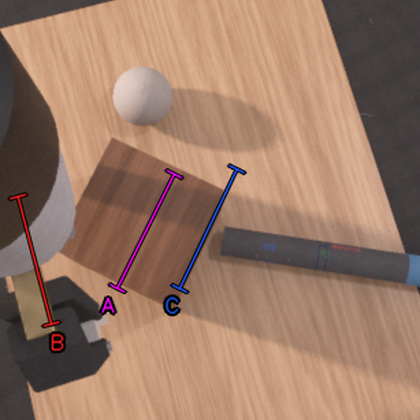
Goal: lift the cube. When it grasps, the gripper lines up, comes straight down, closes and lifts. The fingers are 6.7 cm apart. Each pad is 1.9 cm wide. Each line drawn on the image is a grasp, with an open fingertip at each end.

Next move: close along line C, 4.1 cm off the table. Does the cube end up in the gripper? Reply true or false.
false
